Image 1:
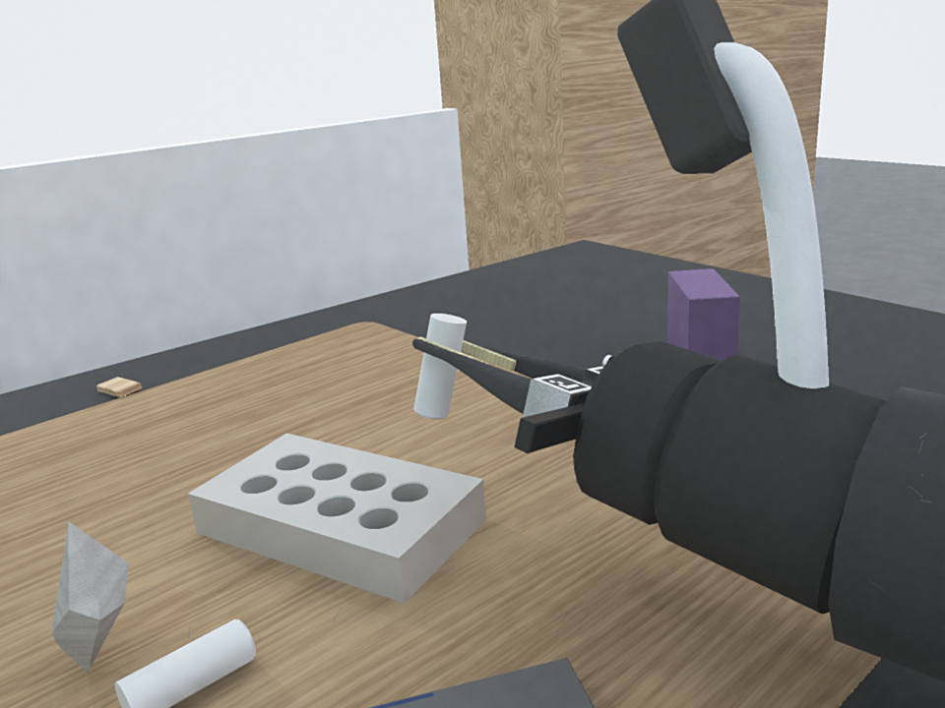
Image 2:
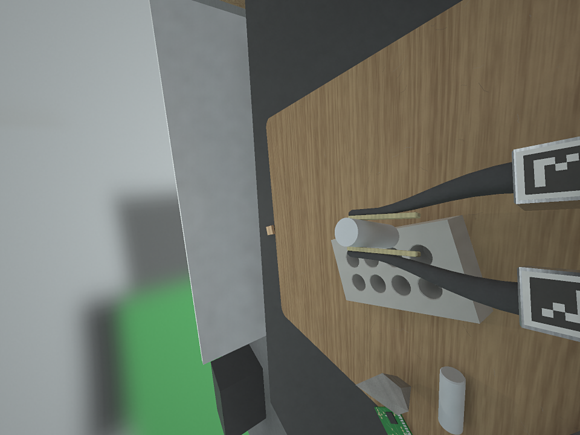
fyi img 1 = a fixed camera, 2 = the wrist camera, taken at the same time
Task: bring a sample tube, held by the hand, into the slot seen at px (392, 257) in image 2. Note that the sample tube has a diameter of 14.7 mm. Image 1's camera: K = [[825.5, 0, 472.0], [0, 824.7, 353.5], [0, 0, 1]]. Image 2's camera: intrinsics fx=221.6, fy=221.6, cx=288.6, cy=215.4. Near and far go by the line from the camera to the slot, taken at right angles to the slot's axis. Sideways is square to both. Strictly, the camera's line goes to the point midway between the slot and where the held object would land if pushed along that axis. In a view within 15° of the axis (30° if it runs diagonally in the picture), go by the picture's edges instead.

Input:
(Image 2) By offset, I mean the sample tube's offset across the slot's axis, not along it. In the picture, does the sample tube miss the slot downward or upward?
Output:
It misses upward in the picture.
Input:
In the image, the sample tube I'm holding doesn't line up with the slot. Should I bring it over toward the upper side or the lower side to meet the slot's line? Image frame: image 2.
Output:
lower
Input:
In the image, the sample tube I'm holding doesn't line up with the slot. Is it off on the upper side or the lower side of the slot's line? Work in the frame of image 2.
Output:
upper
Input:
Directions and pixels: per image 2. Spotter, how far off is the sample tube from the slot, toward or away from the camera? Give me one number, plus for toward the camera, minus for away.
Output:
+26 mm
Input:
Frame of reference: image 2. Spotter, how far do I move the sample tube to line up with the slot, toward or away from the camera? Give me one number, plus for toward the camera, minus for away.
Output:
-26 mm
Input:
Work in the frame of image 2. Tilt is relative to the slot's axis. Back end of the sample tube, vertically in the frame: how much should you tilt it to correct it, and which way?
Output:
11°, down
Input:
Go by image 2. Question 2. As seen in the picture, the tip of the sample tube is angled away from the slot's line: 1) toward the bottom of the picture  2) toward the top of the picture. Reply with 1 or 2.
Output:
1
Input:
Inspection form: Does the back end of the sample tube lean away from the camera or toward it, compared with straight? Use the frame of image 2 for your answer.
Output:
The back end leans 12° toward the camera.
